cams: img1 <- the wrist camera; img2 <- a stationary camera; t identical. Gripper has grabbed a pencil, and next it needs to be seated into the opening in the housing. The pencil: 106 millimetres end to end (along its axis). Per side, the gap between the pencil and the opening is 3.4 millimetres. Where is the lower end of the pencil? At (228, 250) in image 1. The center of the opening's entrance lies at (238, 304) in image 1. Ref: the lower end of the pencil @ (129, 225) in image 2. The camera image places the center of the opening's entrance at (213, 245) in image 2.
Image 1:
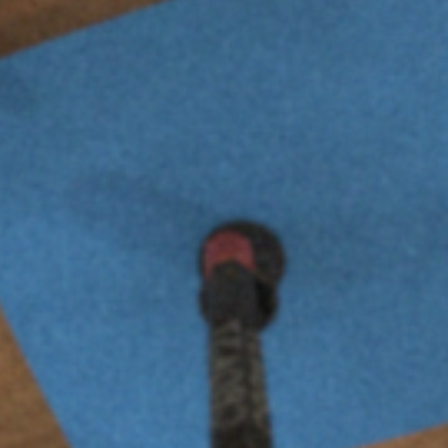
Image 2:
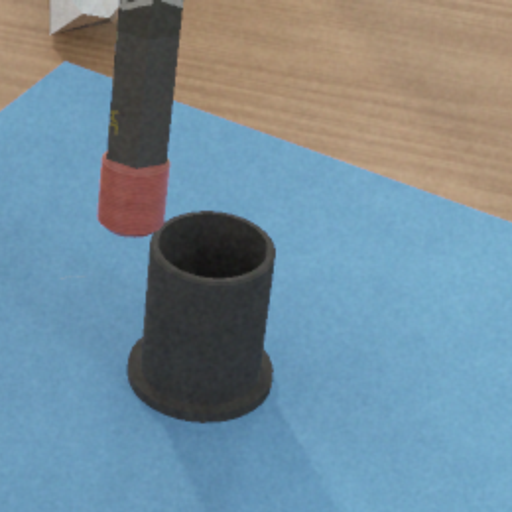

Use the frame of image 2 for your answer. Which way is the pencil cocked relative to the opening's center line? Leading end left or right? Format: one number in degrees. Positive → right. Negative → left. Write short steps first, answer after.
Leading end at (129, 225)
30 mm back along its center line: (149, 14)
If it were straight, that would be at (143, 27)
The difference has a component of 5.0 px right
At about 7.95 px/mm, that's 5.0 / 7.95 = 0.6 mm
Its rear end leans asin(0.6 / 30) = 1° that way, so its leading end points left
So: -1

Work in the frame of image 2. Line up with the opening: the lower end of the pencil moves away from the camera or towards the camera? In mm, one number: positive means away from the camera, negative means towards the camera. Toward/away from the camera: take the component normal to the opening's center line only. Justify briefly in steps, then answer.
Image 2: leading end at (129, 225), opening at (213, 245)
Image 1: leading end at (228, 250), opening at (238, 304)
Let g be the gap along the axis, d the offset away from image 2's camera, and s the offset to the right in image 2
s ≈ -11.9 mm
In image 2 it looks 1.6 mm out along the axis: 0.82 g + 0.58 d + 0.02 s = 1.6
In image 1 it looks -2.9 mm across the axis (right is positive): 0.76 d - 0.65 s = -2.9
Solving: g = 12.1 mm, d = -14.0 mm
So: 14.0

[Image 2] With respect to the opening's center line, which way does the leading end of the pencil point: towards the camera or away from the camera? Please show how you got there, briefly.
If it were straight, the pencil would be seen about 55° from end-on
It's seen about 63° from end-on
Its rear end leans 63 - 55 = 8° away from the camera, so its leading end points towards the camera
So: Towards
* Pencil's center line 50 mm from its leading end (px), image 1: (239, 417)
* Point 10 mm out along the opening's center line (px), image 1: (236, 325)
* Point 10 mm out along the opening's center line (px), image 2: (219, 187)
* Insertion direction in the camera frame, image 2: [-0.05, 0.74, 0.67]
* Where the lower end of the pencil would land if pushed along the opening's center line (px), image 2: (125, 297)
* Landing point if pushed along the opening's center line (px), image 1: (230, 228)

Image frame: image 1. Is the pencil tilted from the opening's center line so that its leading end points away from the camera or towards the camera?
Towards

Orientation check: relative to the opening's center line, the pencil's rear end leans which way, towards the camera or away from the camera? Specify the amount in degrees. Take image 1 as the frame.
Away, 6°
